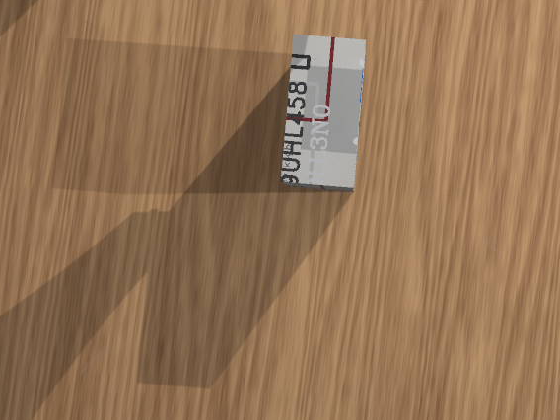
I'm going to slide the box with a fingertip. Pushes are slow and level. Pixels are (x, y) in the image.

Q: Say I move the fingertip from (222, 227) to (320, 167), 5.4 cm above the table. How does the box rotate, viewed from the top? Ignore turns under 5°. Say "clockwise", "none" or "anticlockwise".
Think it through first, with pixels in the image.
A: In the image, it goes mostly right.
The center of mass is at (325, 117). Projected to the push's height, it's at (324, 113).
The push's line passes below the center of mass.
Pushing right, below the center of mass, turns it counterclockwise.
Answer: anticlockwise
